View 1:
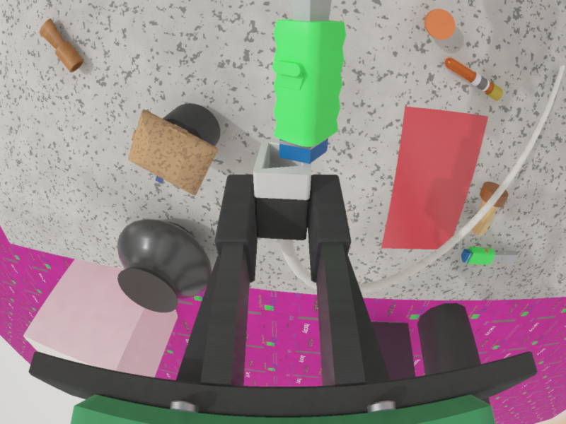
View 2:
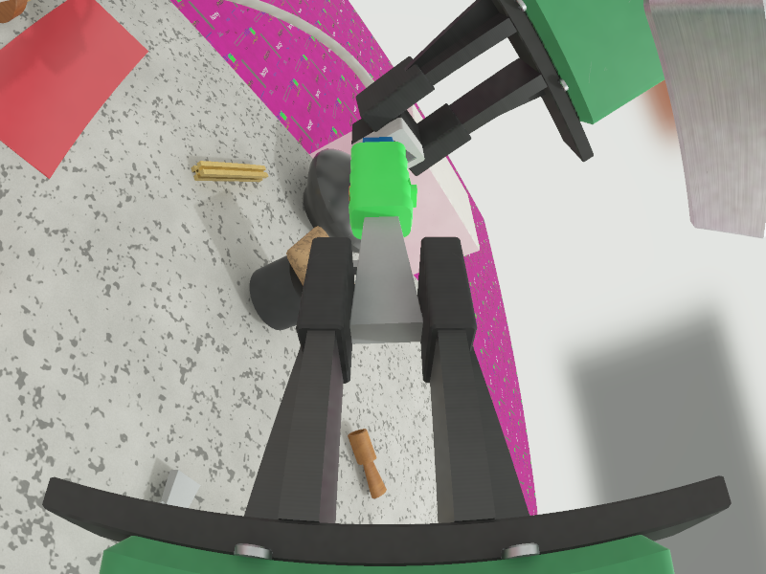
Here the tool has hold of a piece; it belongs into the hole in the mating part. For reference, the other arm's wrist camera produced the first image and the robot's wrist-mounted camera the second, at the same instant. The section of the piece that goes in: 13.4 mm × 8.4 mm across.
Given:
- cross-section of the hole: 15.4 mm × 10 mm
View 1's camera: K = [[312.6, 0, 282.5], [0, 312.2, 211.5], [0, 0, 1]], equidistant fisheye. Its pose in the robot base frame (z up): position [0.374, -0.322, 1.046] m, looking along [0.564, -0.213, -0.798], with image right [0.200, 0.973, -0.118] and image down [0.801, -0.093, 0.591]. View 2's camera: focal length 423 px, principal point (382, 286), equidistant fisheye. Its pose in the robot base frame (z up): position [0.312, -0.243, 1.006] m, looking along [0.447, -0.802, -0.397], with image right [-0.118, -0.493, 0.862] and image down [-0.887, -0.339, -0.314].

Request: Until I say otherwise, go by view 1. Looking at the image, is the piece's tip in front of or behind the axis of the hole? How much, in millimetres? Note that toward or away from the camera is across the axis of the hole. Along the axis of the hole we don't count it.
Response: 0.1 mm in front
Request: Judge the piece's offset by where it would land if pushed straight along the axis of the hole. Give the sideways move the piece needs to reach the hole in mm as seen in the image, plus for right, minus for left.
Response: -6.0 mm
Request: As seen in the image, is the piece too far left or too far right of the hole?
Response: Too far right
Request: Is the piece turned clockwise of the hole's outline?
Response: Yes.
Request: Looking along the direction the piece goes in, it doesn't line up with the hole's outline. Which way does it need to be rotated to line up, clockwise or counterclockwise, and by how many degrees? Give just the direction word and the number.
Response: counterclockwise 32.6
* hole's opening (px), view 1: (284, 155)
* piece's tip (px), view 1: (305, 153)
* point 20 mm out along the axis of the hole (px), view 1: (285, 86)
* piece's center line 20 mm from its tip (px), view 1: (309, 84)
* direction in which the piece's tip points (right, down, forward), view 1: [-0.01, 0.78, 0.62]
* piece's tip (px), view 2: (377, 147)
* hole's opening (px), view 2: (387, 158)
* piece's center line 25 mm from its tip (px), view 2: (380, 195)
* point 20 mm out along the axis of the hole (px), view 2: (390, 196)
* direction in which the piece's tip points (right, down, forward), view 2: [-0.03, -0.78, 0.62]
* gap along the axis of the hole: 0.8 mm
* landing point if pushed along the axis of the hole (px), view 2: (377, 146)
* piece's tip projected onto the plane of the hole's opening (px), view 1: (305, 155)
